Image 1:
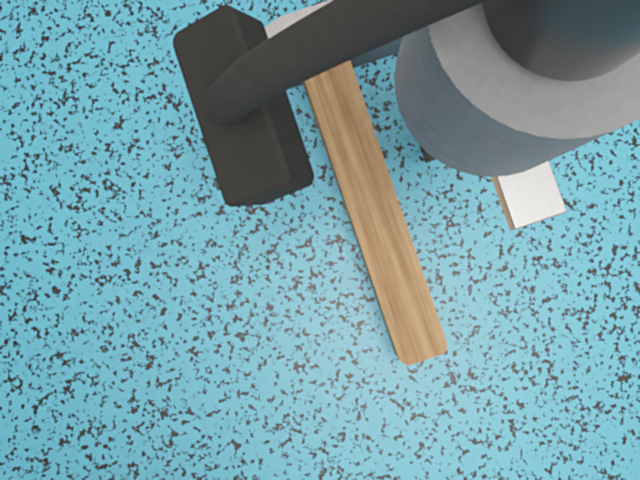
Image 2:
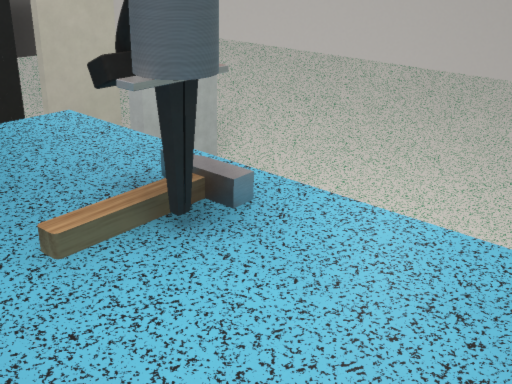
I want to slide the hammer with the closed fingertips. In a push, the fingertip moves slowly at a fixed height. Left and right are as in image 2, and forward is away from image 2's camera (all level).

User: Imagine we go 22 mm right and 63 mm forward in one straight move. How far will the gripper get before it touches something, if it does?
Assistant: About 53 mm
